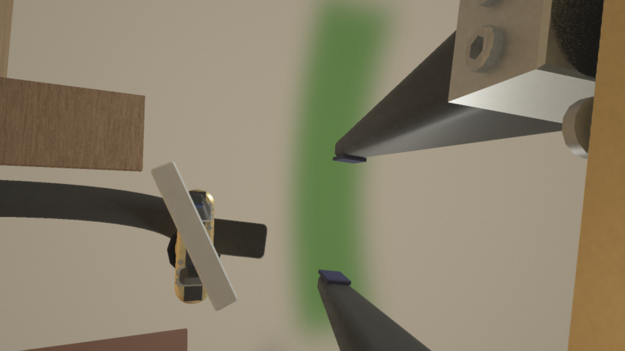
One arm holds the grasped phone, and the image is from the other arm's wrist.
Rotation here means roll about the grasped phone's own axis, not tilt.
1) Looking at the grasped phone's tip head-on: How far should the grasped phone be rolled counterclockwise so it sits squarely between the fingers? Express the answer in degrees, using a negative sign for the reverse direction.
-26.1
